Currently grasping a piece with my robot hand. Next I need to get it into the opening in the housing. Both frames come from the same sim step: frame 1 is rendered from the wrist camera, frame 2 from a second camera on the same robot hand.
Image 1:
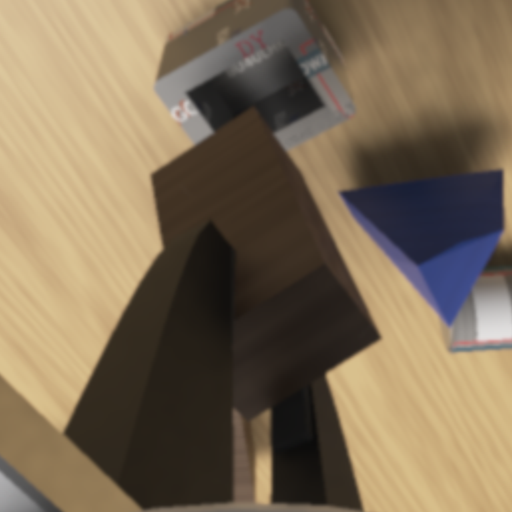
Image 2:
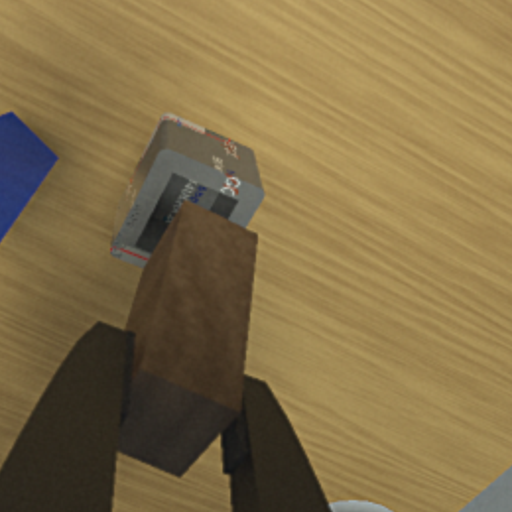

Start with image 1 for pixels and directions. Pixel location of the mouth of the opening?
(255, 99)
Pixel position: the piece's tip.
(226, 172)
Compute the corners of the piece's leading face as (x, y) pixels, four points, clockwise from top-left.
(149, 174), (253, 106), (300, 170), (201, 234)
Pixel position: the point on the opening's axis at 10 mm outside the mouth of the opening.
(255, 123)
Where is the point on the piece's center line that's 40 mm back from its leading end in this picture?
(276, 322)
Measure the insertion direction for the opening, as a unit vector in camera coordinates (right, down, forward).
[0.00, -0.45, 0.89]
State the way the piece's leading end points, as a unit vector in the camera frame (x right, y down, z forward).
[-0.21, -0.43, 0.88]
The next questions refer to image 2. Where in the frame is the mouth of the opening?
(185, 223)
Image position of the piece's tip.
(198, 251)
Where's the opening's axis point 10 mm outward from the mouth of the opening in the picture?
(186, 245)
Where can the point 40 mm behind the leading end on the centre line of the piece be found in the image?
(166, 403)
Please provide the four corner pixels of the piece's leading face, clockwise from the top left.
(184, 199), (258, 234), (211, 299), (143, 268)
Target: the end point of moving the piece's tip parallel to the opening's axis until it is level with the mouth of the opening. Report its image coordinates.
(196, 203)
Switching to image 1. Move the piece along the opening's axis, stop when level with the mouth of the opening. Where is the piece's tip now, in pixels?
(229, 114)
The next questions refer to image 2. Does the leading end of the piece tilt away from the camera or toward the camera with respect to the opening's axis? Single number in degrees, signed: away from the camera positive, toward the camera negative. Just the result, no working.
-7
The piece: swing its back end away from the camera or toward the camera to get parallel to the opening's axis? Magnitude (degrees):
Toward, 7°
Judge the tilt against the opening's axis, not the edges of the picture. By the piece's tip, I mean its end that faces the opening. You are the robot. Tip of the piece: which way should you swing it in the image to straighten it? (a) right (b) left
b
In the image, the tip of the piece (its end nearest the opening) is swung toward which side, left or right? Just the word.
right
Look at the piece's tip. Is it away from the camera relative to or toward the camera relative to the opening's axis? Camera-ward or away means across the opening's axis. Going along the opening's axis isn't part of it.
Toward
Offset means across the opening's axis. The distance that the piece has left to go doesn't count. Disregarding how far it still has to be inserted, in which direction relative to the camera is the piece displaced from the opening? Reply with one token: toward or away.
toward
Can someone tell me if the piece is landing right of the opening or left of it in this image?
It's landing right of it.
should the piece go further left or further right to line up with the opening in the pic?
further left
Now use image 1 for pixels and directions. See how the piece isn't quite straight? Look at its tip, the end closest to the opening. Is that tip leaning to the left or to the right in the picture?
Left
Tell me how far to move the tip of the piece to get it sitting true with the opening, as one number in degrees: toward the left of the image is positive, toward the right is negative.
-12°
